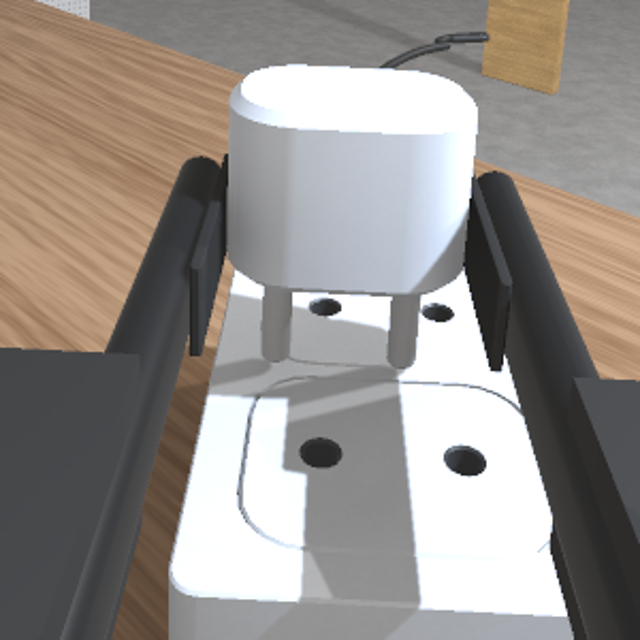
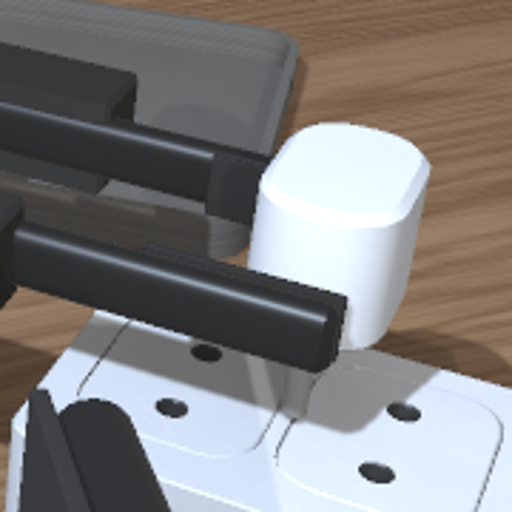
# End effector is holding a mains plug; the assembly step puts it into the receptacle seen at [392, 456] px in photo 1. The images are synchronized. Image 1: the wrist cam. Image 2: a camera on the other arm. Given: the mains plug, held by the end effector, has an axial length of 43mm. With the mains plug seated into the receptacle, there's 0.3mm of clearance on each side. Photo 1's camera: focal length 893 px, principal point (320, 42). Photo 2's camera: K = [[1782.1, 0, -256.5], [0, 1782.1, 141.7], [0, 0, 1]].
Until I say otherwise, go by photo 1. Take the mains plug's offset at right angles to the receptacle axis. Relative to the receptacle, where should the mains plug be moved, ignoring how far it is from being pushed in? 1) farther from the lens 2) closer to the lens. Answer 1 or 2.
2

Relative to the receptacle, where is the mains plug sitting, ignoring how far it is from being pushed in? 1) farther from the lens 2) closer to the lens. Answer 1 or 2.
1

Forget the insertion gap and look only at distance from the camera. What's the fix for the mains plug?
Move it toward the camera.

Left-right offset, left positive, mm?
9 mm
